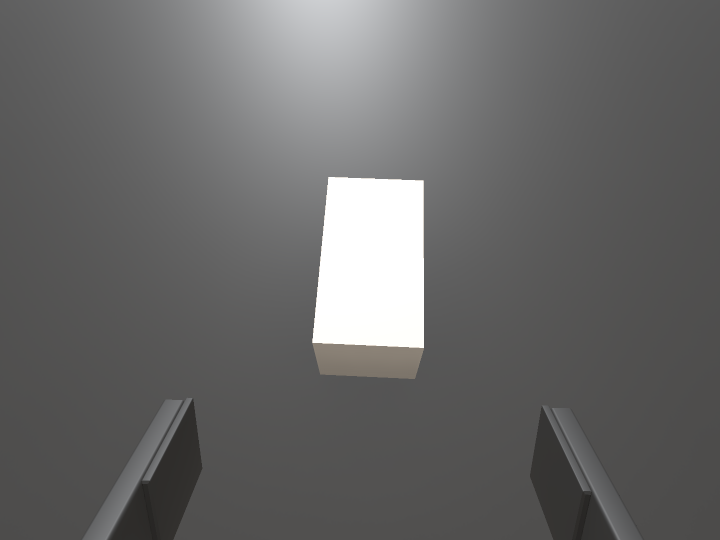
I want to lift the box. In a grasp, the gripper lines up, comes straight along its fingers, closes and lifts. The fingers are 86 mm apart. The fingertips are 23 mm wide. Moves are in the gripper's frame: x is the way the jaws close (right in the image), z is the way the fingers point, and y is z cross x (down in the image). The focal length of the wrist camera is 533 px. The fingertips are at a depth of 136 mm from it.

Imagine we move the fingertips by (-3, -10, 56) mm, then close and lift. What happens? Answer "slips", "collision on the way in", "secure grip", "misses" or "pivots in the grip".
secure grip
